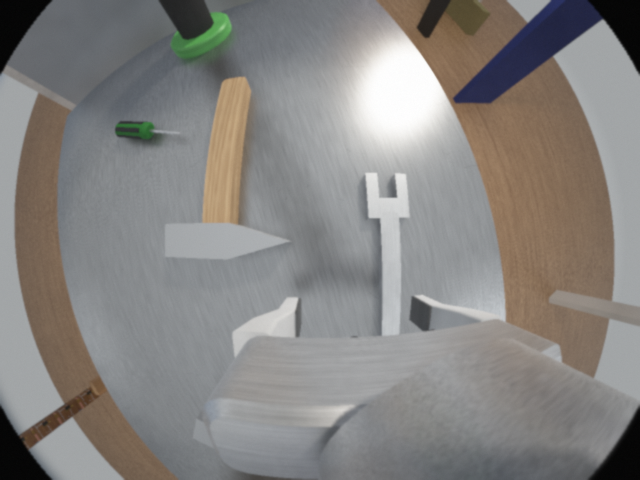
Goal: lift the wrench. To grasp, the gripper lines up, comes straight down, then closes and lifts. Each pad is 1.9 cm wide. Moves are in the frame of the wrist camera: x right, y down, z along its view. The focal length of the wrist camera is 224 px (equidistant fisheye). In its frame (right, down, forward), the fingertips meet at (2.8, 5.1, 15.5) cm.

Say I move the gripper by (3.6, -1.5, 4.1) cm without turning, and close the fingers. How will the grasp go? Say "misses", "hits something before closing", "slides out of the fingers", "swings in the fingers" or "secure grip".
secure grip

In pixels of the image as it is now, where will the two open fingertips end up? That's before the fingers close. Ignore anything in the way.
(346, 279) and (428, 277)
